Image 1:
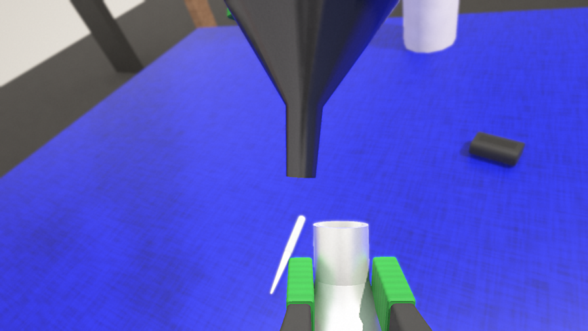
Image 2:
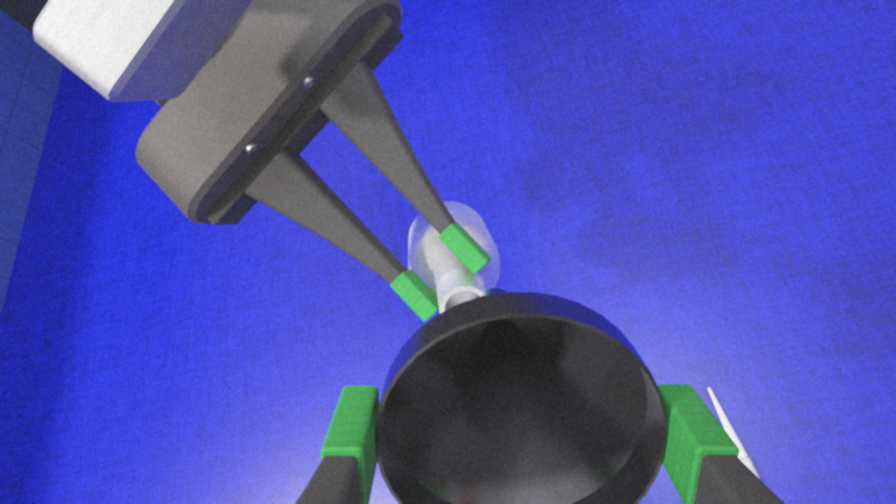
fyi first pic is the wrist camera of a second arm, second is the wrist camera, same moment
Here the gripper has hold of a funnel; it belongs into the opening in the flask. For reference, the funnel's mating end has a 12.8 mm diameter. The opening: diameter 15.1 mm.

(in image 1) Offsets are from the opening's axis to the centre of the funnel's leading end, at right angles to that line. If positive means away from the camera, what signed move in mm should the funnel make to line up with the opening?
+1.8 mm

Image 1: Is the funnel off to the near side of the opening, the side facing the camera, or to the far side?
near

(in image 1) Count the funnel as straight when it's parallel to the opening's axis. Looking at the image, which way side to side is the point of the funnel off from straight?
Left

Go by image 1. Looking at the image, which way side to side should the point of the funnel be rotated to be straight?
Right

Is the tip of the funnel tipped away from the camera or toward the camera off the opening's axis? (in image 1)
Away

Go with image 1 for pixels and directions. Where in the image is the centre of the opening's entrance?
(340, 224)

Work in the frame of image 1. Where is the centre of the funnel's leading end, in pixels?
(300, 177)

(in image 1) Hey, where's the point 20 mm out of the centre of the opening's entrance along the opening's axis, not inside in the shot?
(339, 165)

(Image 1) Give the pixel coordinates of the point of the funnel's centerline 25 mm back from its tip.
(304, 103)

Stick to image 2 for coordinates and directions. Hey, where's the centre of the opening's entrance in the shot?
(464, 309)

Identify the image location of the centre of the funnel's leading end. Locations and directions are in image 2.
(495, 301)

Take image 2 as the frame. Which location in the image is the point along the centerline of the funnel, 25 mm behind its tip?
(501, 338)

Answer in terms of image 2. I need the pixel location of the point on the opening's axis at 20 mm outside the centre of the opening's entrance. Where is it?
(470, 335)

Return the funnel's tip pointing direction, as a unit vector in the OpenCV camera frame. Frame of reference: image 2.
[0.01, -0.33, 0.94]

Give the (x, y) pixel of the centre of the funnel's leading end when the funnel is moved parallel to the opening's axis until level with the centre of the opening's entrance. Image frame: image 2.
(488, 283)

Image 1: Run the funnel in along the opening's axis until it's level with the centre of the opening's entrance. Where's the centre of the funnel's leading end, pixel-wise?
(301, 225)

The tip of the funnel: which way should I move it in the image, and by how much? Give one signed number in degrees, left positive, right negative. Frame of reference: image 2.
5°

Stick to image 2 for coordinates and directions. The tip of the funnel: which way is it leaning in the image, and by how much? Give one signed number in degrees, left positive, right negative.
-5°

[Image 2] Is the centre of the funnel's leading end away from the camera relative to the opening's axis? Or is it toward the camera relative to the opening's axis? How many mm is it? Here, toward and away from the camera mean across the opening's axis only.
7.4 mm toward

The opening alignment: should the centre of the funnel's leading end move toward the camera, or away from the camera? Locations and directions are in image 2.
Away
